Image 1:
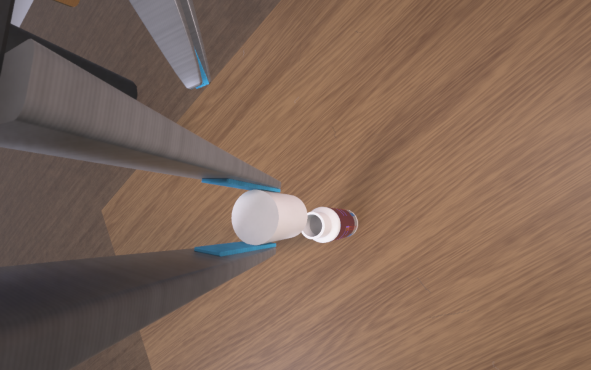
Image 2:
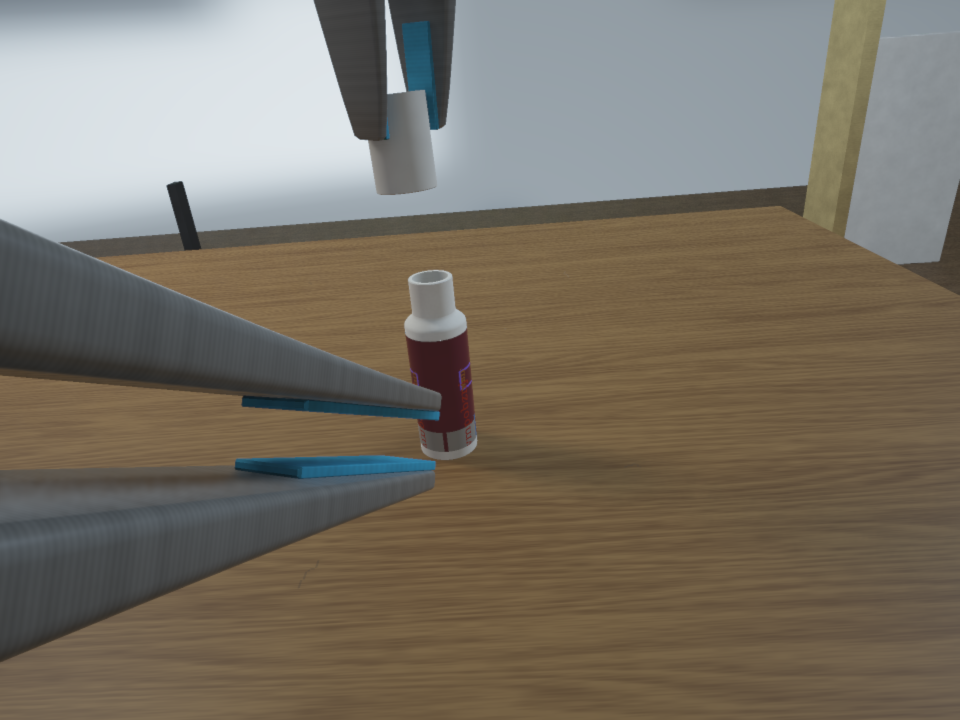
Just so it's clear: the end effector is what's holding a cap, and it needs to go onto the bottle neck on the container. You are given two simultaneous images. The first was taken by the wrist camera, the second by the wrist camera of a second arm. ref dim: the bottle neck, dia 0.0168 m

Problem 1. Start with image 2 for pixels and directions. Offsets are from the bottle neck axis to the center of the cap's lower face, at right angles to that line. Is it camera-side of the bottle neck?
Yes.

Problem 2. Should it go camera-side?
No.

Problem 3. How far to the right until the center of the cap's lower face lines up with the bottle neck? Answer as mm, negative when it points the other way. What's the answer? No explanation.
+4

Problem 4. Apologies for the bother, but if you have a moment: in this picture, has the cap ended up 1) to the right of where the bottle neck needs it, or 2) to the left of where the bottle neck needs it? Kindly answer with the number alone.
2

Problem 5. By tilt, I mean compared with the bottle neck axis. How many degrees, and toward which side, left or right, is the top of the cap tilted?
2 degrees, left

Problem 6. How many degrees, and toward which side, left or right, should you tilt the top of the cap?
2 degrees, right

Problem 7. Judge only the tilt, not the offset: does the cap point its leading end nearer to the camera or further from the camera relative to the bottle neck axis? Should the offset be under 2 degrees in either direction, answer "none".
nearer
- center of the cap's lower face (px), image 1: (287, 216)
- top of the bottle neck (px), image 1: (311, 225)
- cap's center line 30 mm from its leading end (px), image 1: (255, 217)
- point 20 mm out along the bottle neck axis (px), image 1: (297, 226)
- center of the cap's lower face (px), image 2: (407, 189)
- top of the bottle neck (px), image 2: (429, 276)
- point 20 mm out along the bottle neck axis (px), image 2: (423, 224)
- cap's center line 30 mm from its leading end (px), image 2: (393, 97)
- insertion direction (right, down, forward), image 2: [0.08, 0.90, 0.43]
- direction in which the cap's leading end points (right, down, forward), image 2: [0.11, 0.91, 0.39]
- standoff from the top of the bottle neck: 34 mm
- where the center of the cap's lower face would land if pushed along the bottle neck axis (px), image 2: (418, 281)
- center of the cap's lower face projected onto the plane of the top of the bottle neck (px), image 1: (312, 216)

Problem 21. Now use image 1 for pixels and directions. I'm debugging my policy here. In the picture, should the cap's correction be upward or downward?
Downward
